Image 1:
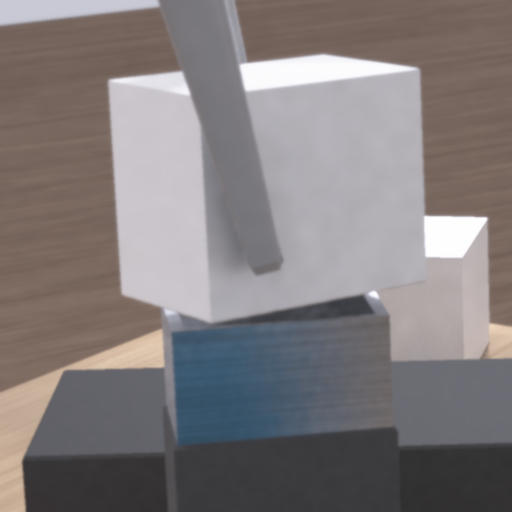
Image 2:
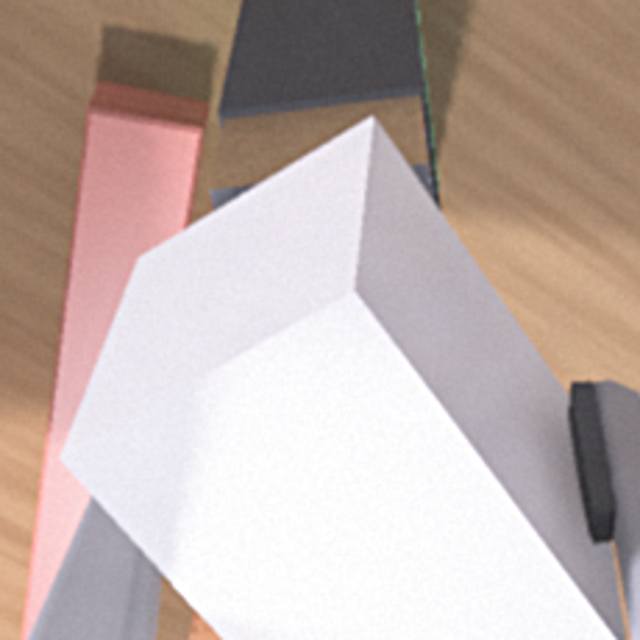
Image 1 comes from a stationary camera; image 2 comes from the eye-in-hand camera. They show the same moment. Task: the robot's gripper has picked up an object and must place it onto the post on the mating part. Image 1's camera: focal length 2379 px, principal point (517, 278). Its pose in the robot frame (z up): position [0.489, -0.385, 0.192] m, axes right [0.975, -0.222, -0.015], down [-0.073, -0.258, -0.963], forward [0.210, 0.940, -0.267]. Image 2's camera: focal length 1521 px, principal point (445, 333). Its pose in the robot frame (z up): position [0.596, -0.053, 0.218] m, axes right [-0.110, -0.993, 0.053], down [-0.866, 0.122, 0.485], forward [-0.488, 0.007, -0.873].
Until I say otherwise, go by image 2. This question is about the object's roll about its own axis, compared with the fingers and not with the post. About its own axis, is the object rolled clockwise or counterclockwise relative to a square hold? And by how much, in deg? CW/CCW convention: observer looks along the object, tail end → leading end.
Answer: counterclockwise, 32 degrees

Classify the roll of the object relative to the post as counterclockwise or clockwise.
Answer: counterclockwise

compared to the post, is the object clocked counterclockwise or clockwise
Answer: counterclockwise

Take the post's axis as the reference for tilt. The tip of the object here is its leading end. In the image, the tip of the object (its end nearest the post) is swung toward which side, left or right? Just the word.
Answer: right

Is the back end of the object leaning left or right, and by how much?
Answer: Left, 3°

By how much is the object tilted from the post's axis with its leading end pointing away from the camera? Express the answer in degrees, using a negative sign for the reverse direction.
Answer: 0

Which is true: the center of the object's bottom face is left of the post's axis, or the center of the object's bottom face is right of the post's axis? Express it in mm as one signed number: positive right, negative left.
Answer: 3
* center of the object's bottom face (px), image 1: (275, 289)
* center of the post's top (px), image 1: (273, 305)
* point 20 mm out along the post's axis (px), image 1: (267, 175)
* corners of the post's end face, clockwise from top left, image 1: (160, 296), (368, 281), (389, 315), (171, 332)
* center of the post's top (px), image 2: (344, 333)
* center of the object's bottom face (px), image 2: (373, 346)
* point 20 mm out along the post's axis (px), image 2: (343, 451)
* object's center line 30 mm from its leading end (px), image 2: (357, 546)
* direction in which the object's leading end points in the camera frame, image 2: [0.00, -0.49, 0.87]
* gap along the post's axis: 3 mm
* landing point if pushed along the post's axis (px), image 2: (373, 328)
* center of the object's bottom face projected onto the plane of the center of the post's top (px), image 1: (276, 310)
